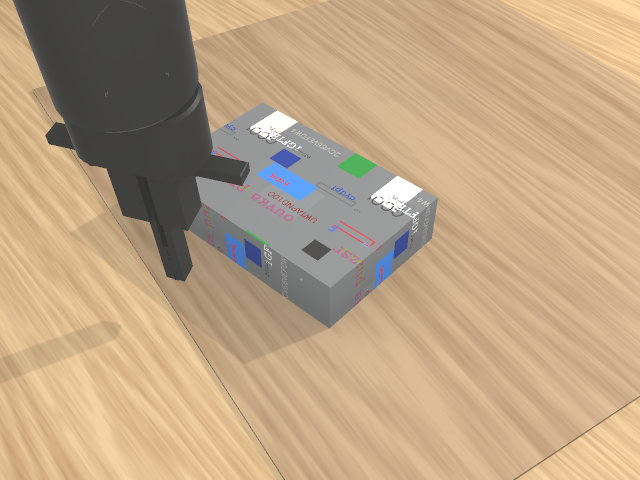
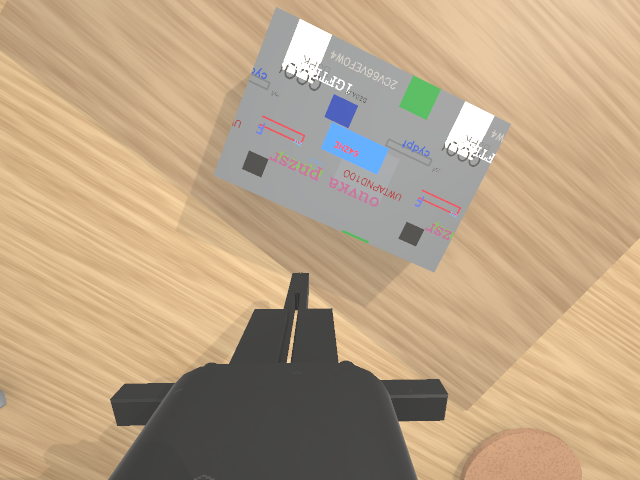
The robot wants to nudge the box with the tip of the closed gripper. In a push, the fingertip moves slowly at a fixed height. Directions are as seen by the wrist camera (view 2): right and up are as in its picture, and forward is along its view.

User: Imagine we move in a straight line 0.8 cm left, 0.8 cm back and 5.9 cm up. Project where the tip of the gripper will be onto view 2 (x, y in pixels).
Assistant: (284, 178)

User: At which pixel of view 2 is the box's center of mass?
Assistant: (356, 155)

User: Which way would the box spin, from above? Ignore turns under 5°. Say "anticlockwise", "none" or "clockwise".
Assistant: clockwise

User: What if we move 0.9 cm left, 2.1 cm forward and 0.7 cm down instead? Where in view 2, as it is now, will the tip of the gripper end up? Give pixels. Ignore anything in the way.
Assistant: (290, 284)

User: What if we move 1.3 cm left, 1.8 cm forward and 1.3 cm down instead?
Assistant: (284, 294)

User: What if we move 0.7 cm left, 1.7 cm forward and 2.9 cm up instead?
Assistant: (292, 232)

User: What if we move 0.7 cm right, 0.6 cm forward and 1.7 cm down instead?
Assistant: (312, 305)

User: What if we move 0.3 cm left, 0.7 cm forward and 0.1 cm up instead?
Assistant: (297, 277)
